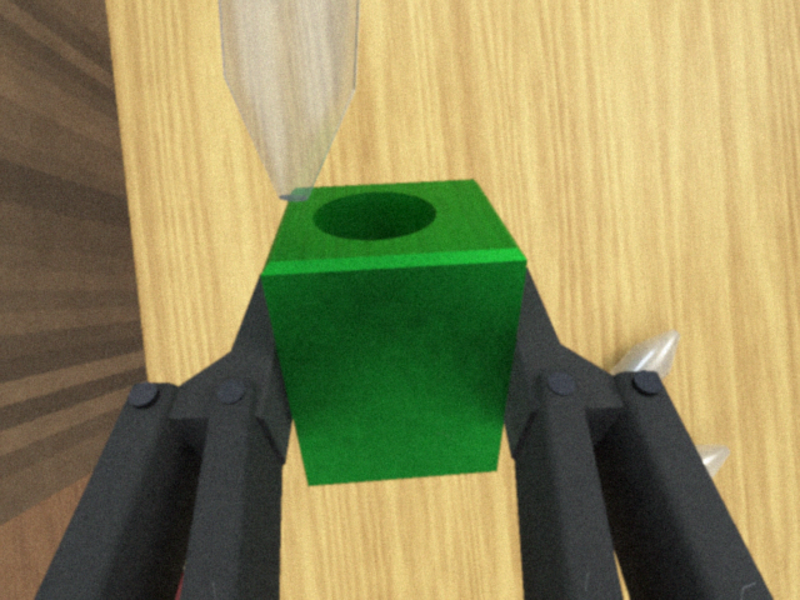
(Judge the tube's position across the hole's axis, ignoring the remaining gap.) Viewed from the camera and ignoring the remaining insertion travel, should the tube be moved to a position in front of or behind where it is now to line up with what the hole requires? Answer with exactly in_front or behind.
behind
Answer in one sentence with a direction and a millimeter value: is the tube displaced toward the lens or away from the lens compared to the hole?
It is displaced 4.0 mm toward the lens.
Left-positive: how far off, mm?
15.3 mm
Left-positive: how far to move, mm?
-15.3 mm
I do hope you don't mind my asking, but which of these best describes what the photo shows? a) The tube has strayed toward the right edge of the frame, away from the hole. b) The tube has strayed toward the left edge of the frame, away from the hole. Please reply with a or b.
b
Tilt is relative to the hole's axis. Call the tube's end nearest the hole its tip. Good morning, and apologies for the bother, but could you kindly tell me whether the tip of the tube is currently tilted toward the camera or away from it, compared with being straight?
Toward
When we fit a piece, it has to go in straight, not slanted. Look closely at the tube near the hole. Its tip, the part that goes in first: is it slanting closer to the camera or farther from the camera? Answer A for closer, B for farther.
A
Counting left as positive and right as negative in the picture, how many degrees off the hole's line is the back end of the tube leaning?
-8°
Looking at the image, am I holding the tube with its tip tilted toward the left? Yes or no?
Yes
